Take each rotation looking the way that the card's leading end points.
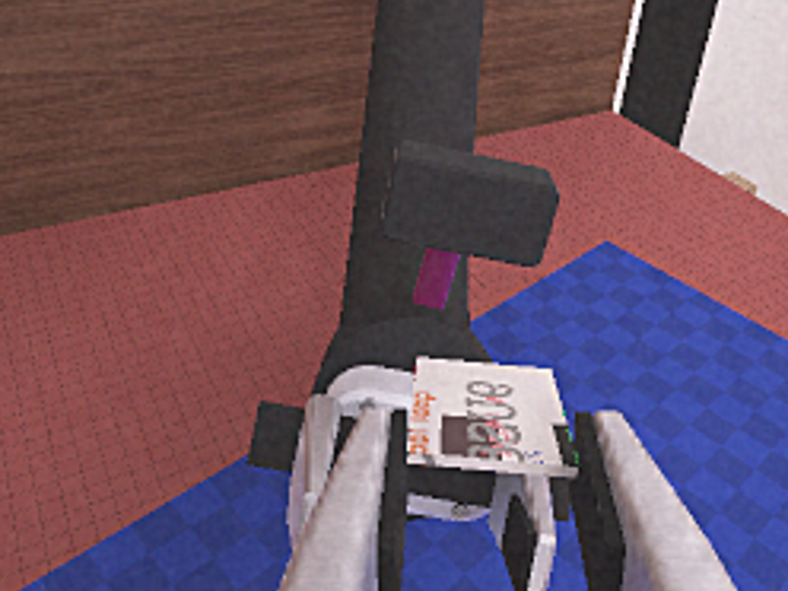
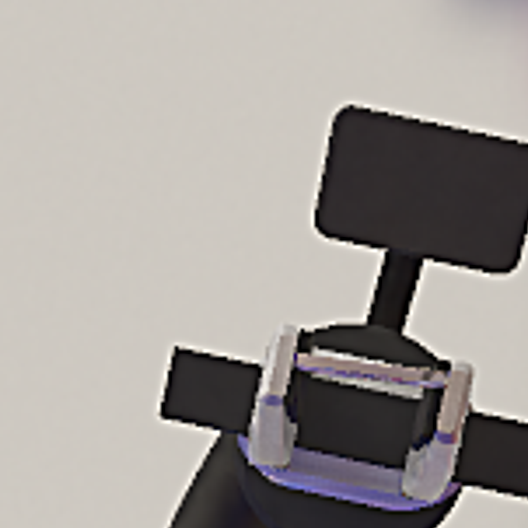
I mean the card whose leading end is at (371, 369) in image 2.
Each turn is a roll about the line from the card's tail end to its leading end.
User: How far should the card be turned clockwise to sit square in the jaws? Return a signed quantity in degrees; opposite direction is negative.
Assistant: -5

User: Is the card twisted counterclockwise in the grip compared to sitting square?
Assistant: No
